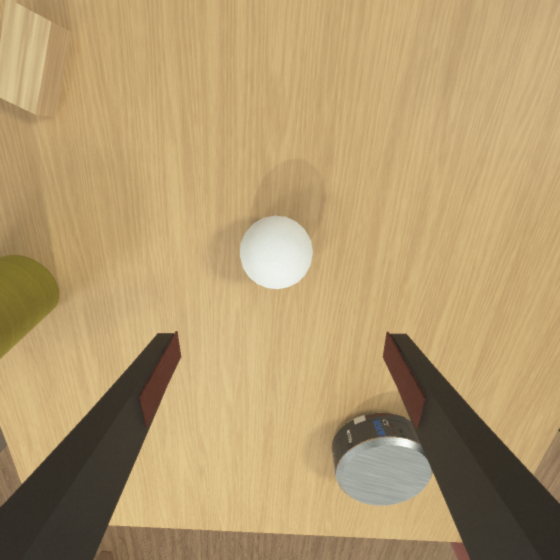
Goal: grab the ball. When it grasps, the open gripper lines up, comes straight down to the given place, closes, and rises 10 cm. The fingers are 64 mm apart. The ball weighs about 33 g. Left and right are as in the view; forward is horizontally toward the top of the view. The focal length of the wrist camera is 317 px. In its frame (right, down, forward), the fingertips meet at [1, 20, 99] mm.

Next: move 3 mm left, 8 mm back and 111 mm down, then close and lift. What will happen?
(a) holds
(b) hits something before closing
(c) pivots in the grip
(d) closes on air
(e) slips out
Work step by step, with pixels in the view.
Open fingertips: [227, 254] and [326, 254]
Their height above the table: 27 mm
Way in: clear.
The fingers overlap it by 20 mm from their tips.
Width at the pads: 46 mm
Once gripped, the pads press on it about 10° from head-on.
Weight: about 33 g
Center of mass: [276, 252], 1 mm horizontally from the middle of where it's gripped
The pads can hold that.
Answer: a

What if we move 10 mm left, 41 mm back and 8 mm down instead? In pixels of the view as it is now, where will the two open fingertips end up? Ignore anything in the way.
[173, 422] and [339, 422]

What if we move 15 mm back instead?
[185, 381] and [378, 382]

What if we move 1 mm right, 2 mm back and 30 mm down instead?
[203, 304] and [362, 305]

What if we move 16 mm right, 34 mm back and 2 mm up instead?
[235, 429] and [419, 430]

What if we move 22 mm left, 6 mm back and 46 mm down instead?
[162, 296] and [302, 296]

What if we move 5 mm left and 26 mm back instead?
[175, 406] and [360, 407]

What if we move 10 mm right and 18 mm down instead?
[221, 315] and [397, 316]

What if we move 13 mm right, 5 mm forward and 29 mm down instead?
[234, 289] and [398, 289]
